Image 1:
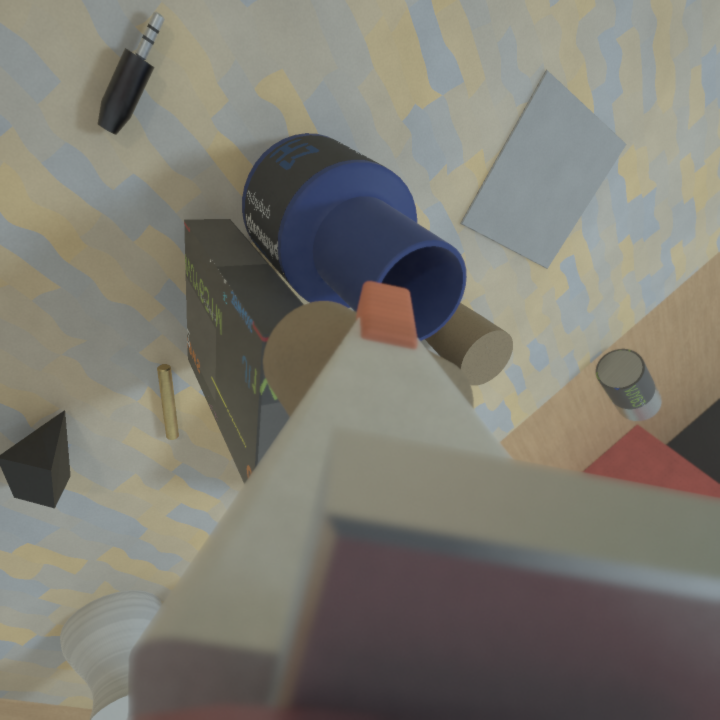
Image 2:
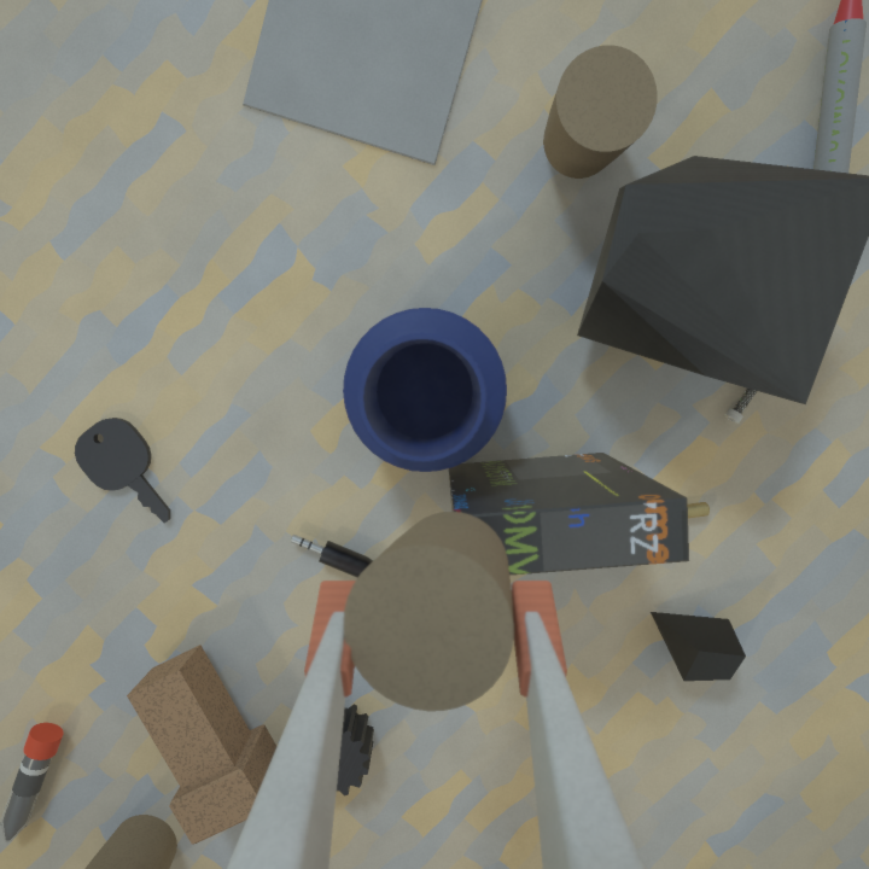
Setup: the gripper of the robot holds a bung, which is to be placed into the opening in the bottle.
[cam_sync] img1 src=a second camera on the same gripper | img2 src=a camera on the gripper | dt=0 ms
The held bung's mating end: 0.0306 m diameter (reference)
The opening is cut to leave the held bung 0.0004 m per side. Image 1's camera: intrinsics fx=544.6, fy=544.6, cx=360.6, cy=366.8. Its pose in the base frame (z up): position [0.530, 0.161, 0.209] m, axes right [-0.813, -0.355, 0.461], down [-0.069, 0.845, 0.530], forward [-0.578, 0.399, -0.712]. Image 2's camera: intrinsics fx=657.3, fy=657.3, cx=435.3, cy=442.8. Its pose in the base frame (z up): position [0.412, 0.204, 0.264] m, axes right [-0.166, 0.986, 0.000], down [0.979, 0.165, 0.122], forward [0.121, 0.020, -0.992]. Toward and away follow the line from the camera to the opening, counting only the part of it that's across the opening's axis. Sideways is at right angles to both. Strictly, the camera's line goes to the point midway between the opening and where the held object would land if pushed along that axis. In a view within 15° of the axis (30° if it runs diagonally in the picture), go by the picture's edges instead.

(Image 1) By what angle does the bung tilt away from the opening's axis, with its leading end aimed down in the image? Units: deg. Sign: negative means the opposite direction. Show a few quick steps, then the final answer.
Leading end at (316, 354)
10 mm back along its center line: (334, 370)
If it were straight, that would be at (333, 376)
The difference has a component of 5.1 px up in the image
At about 4.23 px/mm, that's 5.1 / 4.23 = 1.2 mm
Its back end leans asin(1.2 / 10) = 7° that way, so its leading end points down in the image
=> 7
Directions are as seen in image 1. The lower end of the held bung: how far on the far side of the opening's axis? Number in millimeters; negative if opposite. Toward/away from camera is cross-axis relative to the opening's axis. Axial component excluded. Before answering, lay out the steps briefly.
Leading end at (316, 354), opening at (420, 295)
Gap along the axis ≈ 16.9 mm
Pushed straight in, it lands at (291, 322)
Its miss has a component of 73.5 px towards the camera
Scale that way ≈ 2.69 px/mm
Offset = 73.5 / 2.69 = 27.3 mm
=> -27.3
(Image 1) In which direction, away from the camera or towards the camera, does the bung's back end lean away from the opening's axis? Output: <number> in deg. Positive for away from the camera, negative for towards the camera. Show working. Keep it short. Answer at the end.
Leading end at (316, 354)
10 mm back along its center line: (334, 370)
If it were straight, that would be at (333, 376)
The difference has a component of 2.5 px towards the camera
At about 3.14 px/mm, that's 2.5 / 3.14 = 0.8 mm
Its back end leans asin(0.8 / 10) = 5° that way, so its leading end points away from the camera
=> -5
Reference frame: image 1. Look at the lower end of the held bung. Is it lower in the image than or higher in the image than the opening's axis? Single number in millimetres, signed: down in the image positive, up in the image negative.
31.2
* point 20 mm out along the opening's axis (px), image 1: (459, 327)
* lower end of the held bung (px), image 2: (452, 566)
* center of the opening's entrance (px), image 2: (422, 398)
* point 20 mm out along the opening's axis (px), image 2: (420, 403)
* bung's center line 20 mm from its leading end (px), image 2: (441, 593)
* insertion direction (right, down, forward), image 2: [0.00, -0.12, 0.99]
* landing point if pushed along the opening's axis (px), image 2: (450, 547)
